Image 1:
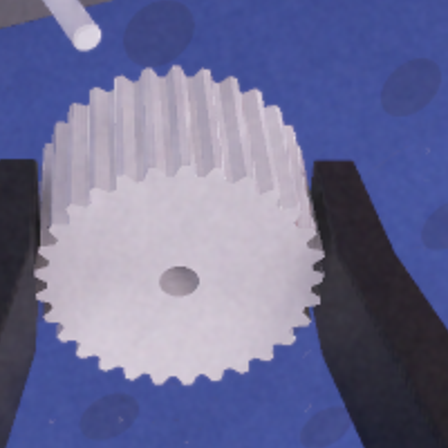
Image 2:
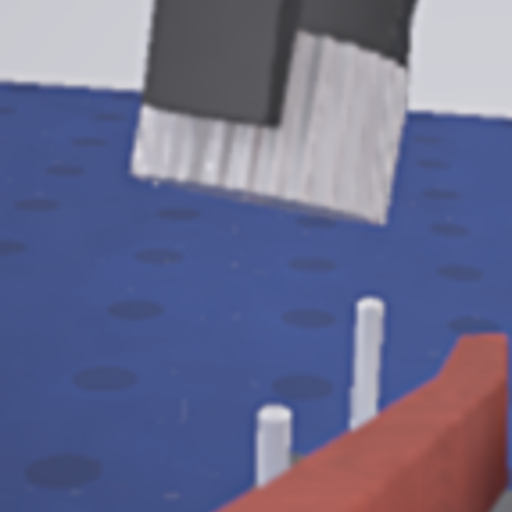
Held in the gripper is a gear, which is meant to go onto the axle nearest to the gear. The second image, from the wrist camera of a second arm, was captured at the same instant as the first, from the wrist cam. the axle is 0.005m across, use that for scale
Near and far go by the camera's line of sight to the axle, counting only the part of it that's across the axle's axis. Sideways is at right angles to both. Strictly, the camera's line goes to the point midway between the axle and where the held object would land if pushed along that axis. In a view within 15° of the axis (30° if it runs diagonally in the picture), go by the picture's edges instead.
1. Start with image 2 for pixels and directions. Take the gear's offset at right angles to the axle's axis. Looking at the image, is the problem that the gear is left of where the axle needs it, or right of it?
It's left of it.
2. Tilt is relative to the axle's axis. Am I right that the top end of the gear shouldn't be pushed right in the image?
Yes
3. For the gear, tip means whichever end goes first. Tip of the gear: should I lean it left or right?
Right.
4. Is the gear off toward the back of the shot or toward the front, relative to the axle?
Toward the back
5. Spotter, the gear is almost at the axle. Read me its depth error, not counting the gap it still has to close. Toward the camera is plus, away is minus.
-1.5 mm
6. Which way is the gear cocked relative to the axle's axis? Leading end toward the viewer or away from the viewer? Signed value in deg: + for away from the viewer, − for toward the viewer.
-19
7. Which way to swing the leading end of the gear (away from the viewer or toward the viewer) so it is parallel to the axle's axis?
Away
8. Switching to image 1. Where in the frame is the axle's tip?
(88, 39)
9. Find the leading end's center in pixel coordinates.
(170, 176)
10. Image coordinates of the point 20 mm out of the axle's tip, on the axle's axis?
(132, 101)
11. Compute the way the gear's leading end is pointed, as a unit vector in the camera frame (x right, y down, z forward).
[0.03, -0.54, 0.84]
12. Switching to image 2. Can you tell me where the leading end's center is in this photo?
(260, 199)
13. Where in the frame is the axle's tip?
(274, 411)
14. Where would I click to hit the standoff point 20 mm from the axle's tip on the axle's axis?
(278, 297)
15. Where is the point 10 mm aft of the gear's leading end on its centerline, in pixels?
(271, 135)
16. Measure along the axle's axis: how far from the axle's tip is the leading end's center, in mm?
35.3 mm
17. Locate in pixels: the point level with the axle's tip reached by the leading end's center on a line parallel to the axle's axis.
(255, 407)
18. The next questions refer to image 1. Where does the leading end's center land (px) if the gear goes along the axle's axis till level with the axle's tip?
(87, 56)
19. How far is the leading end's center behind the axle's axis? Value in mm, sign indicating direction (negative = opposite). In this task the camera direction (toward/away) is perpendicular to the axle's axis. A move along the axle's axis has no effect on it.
3.0
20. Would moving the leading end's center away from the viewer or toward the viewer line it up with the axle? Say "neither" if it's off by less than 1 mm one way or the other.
Toward
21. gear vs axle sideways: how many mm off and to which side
1.8 mm, left
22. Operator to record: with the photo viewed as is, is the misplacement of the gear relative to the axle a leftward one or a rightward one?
Leftward
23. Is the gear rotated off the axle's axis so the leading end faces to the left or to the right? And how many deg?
Right, 18 deg
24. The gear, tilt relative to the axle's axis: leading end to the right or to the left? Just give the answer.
Right
